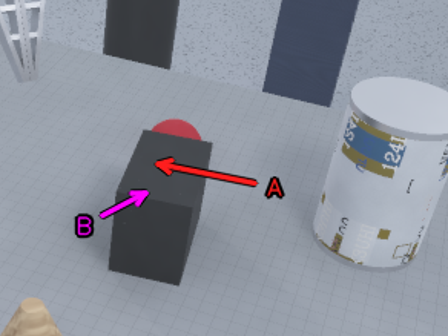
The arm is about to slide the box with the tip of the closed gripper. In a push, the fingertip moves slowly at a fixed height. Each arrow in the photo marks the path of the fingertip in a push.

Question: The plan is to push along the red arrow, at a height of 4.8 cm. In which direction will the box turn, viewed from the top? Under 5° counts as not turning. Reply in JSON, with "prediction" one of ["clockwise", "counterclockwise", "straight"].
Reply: {"prediction": "counterclockwise"}
